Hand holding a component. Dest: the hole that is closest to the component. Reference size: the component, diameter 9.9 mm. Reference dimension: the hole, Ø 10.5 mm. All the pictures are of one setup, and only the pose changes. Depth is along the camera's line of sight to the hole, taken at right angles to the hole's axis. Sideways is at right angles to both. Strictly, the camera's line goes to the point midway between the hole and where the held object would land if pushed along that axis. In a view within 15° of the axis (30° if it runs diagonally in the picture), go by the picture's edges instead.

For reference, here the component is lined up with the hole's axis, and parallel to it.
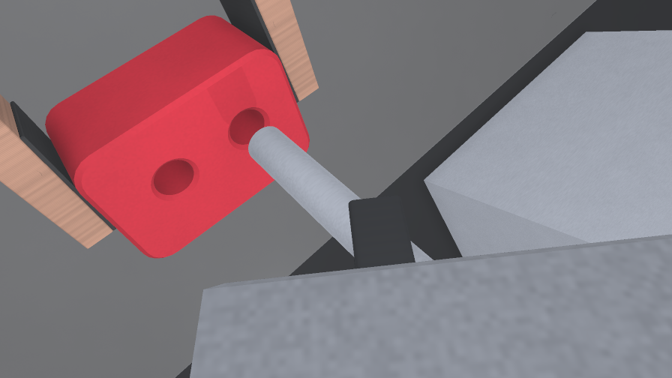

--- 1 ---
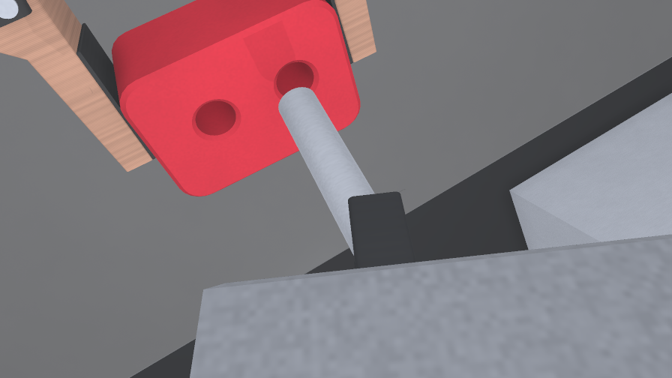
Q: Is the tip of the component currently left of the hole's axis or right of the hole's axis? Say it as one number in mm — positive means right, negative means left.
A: -2.9
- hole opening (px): (296, 82)
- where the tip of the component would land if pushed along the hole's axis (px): (286, 86)
